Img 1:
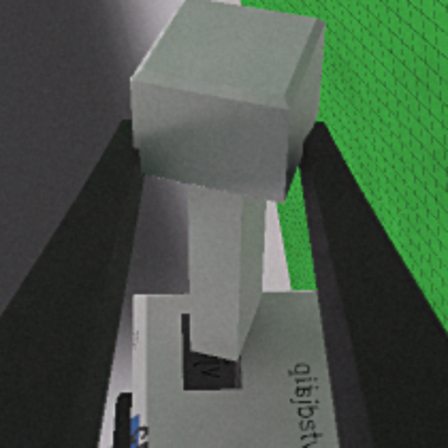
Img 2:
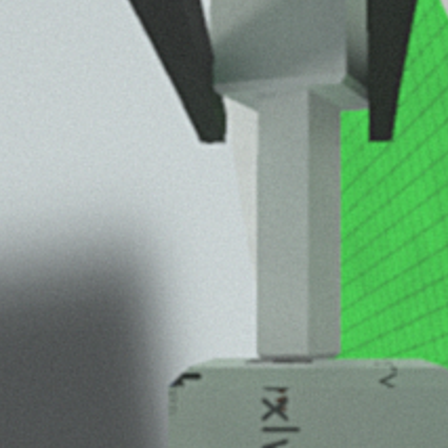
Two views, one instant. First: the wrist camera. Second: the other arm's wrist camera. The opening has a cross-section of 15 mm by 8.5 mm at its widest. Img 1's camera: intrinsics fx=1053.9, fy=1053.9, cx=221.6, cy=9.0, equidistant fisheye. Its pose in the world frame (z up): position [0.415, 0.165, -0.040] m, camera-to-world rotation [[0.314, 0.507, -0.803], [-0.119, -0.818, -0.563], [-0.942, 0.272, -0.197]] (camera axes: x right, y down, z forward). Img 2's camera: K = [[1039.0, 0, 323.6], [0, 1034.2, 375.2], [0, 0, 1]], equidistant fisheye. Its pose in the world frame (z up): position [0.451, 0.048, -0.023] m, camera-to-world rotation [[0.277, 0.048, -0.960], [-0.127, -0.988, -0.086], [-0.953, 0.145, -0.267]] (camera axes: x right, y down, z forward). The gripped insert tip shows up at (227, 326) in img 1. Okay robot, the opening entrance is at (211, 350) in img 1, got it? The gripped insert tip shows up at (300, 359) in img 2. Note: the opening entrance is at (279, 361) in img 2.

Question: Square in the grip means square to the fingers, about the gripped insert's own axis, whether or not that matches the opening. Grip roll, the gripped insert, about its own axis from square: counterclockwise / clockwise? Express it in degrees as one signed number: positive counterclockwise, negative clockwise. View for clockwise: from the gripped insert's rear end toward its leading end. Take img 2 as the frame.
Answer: -16
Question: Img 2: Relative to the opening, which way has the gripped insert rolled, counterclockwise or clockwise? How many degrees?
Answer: clockwise, 19°
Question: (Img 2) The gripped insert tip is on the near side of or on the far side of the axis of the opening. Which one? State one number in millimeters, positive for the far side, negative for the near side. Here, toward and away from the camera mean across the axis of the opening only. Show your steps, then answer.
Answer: Img 2: leading end at (300, 359), opening at (279, 361)
Img 1: leading end at (227, 326), opening at (211, 350)
Let g be the gap along the axis, d the offset away from img 2's camera, and s the offset to the right in img 2
s ≈ 2.7 mm
In img 2 it looks 0.3 mm out along the axis: 1.0 g + 0.04 d = 0.3
In img 1 it looks 3.7 mm out along the axis: 0.63 g + 0.77 d + 0.05 s = 3.7
Solving: g = 0.1 mm, d = 4.5 mm
=> 4.5
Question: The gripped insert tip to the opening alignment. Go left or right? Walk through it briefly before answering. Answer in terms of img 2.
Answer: Leading end at (300, 359), opening at (279, 361)
Gap along the axis ≈ 0.2 mm
Pushed straight in, it lands at (300, 360)
Its miss has a component of 20.2 px right
Scale that way ≈ 7.55 px/mm
Offset = 20.2 / 7.55 = 2.7 mm
=> left
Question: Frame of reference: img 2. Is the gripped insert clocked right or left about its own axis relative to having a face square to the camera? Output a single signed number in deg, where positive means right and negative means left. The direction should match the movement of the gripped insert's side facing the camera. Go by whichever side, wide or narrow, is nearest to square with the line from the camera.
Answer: -20
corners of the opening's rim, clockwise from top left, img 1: (181, 313), (237, 312), (242, 389), (183, 390)
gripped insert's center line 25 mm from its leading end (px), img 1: (229, 205)
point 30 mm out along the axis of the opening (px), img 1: (211, 202)
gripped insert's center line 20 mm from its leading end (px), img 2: (300, 211)
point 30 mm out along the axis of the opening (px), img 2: (280, 134)
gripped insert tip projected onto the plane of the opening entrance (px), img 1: (227, 326)
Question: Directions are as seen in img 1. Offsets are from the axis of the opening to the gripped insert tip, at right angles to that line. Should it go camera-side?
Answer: Yes.
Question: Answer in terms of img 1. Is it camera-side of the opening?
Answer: No.
